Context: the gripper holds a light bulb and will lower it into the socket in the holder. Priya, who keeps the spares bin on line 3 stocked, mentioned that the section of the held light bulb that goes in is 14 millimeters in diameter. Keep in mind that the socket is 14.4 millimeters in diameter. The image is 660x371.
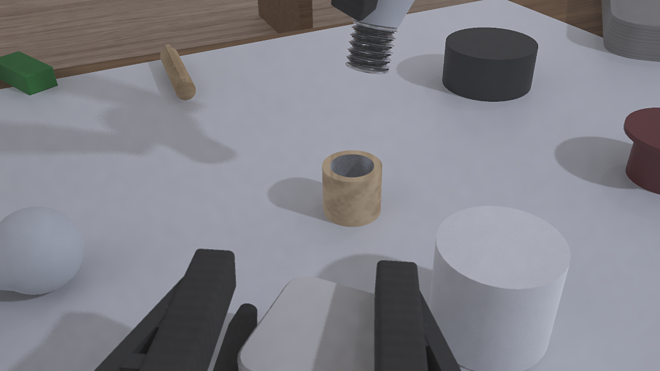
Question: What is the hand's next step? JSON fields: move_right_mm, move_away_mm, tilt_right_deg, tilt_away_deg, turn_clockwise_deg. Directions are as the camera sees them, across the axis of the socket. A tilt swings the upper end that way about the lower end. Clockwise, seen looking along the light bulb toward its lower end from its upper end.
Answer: {"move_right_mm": -4.3, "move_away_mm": -5.7, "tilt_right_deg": -10, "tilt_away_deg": -14, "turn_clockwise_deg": 0}
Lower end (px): (366, 69)
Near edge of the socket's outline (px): (351, 177)
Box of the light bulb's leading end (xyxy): [345, 64, 388, 74]
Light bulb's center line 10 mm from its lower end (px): (372, 36)
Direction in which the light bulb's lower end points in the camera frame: [-0.16, 0.93, 0.34]
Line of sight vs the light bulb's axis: 81°
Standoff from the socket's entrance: 31.0 mm
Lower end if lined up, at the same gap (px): (352, 77)
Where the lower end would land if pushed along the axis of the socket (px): (365, 156)
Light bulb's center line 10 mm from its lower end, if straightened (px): (367, 37)
